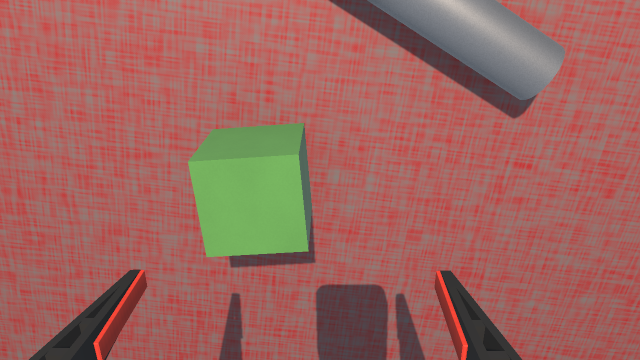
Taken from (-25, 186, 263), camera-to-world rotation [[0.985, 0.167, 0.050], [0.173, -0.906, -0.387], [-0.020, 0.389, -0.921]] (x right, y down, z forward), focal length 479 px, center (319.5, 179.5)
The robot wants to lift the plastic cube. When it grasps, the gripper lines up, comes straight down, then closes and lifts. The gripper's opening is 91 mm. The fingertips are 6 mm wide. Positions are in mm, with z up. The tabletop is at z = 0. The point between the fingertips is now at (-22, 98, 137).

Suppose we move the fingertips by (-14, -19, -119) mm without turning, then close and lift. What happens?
It's held firmly, and lifts cleanly.

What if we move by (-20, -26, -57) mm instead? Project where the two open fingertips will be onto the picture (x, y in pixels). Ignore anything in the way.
(145, 245) and (349, 245)

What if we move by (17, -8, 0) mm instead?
(196, 306) and (478, 308)

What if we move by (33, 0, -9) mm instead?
(253, 278) and (525, 279)

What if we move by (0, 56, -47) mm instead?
(197, 73) and (450, 72)

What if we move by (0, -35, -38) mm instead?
(177, 294) and (395, 295)
